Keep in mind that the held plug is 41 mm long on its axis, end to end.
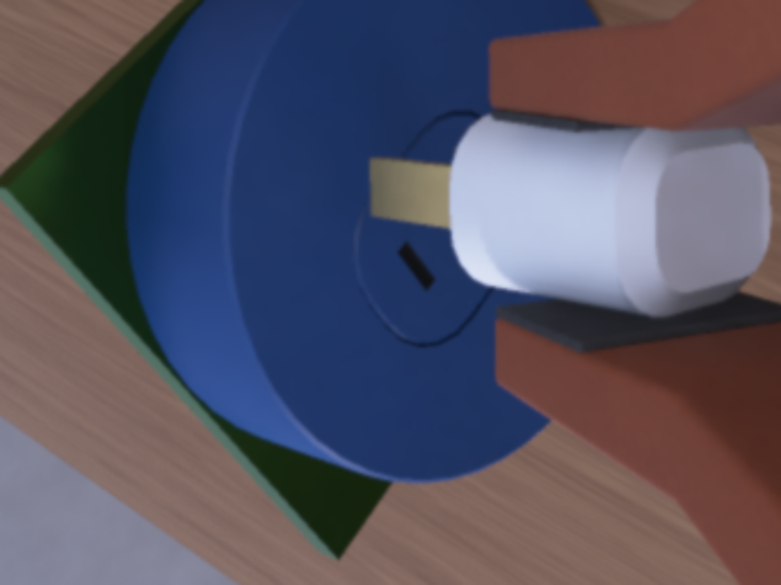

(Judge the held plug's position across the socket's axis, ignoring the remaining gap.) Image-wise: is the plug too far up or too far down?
Too far up
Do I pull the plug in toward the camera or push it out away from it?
Push it out away from the camera, 9.6 mm.
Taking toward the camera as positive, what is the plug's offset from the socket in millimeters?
9.6 mm
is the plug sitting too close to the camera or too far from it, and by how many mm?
too close to the camera, 9.6 mm
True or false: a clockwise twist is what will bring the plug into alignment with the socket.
False
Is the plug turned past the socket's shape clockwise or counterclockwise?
clockwise
